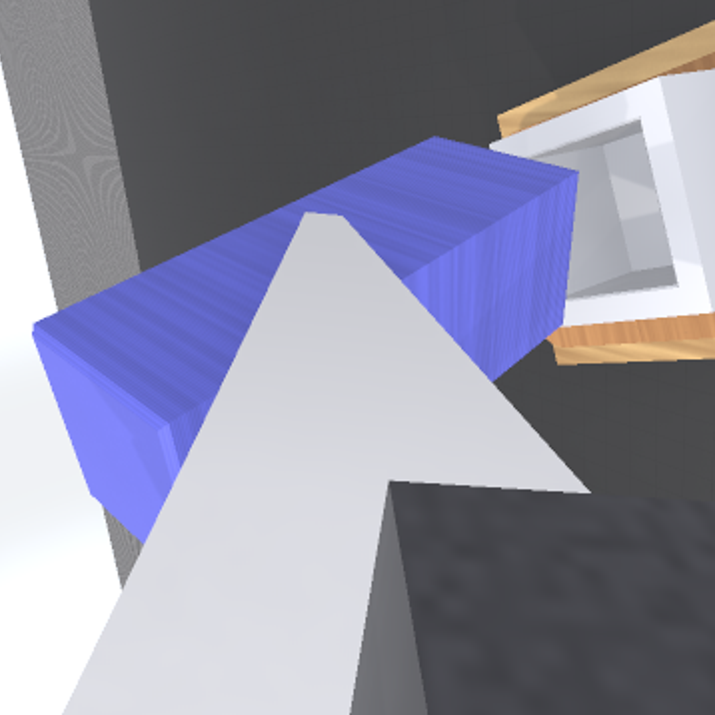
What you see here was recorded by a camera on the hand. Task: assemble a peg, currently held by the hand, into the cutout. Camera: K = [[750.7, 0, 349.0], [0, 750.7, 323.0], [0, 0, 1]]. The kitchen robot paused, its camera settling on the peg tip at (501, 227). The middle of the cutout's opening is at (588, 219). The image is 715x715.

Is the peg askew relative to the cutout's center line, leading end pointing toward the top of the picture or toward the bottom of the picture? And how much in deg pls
up, 11.6°
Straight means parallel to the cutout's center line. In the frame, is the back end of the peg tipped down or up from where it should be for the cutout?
down
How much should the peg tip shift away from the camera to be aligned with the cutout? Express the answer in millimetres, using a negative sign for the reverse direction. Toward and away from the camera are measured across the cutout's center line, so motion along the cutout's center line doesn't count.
-6.3
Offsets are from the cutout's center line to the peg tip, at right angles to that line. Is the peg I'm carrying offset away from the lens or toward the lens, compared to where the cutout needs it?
It's offset away from the lens.
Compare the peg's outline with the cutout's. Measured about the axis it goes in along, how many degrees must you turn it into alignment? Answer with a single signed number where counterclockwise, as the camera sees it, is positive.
+28.8 degrees
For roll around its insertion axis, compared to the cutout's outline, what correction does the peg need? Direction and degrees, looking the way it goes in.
Counterclockwise 28.8°
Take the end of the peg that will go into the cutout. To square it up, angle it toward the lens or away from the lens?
Toward the lens
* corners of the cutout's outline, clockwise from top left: (514, 163), (637, 119), (675, 285), (547, 302)
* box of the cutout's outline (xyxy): [514, 119, 675, 302]
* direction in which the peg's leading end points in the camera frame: [0.69, -0.44, 0.57]
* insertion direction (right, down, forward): [0.80, -0.25, 0.54]
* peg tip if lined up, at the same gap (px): (525, 237)
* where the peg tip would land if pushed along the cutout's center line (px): (564, 210)
